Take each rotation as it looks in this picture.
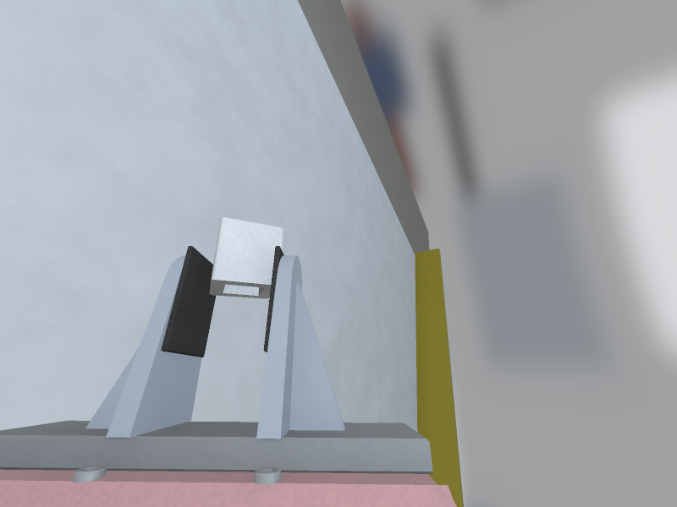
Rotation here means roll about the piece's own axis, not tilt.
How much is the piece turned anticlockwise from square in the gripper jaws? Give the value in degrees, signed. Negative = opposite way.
-25.7

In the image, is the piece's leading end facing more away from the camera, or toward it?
away

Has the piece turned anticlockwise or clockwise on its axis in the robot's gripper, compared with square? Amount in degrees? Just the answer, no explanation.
clockwise, 25.7°
